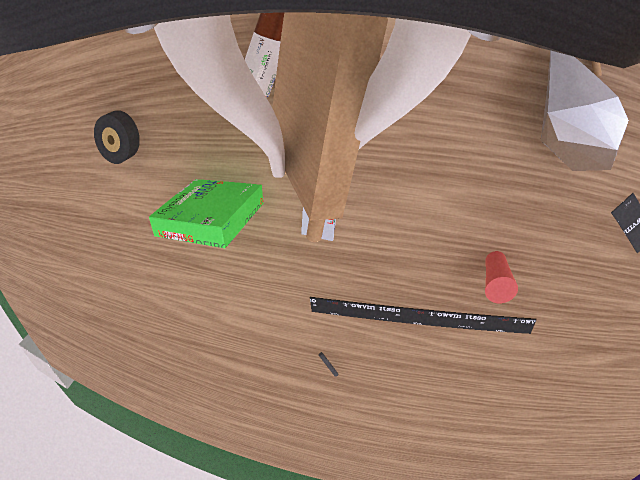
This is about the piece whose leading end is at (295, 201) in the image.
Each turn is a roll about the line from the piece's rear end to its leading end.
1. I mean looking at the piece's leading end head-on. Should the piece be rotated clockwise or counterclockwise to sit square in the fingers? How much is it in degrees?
Counterclockwise, 18 degrees

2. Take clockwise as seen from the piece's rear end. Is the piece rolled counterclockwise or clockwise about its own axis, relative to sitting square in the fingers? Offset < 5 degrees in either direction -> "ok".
Counterclockwise

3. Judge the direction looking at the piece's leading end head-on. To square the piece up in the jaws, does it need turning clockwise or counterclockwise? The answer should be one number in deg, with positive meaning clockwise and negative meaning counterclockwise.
-18

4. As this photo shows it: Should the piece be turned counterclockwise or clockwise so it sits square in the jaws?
Clockwise
